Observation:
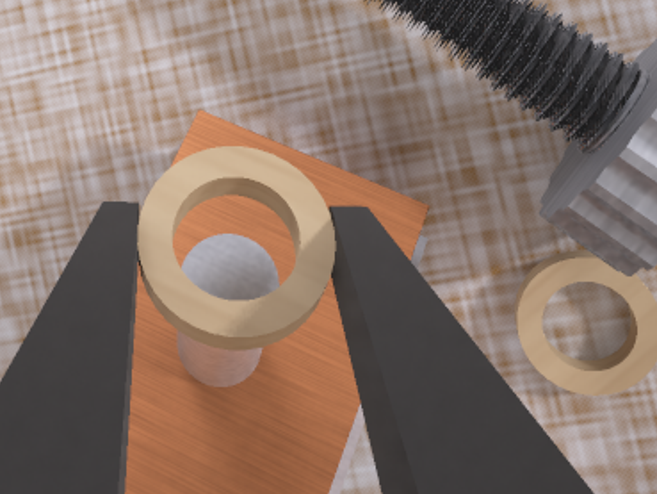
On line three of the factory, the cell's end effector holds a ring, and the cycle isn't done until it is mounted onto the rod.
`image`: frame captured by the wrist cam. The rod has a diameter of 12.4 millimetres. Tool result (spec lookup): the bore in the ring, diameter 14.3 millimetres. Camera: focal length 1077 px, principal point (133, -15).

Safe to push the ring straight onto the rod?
Yes. It's lined up and straight, so slide it straight on.
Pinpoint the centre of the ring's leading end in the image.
(233, 253)
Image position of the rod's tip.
(229, 281)
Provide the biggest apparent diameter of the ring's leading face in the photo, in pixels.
192 px
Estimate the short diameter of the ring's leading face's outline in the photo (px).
182 px
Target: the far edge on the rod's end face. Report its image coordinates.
(236, 234)
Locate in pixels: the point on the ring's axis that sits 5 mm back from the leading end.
(235, 238)
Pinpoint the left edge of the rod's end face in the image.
(180, 272)
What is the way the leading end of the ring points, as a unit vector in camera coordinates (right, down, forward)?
[0.02, 0.54, 0.84]
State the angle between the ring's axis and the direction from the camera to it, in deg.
19°
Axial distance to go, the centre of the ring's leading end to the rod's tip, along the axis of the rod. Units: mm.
11.5 mm
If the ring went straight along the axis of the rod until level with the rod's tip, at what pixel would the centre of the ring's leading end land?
(228, 284)
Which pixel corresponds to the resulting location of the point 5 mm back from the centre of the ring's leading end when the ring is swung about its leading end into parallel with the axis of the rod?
(235, 238)
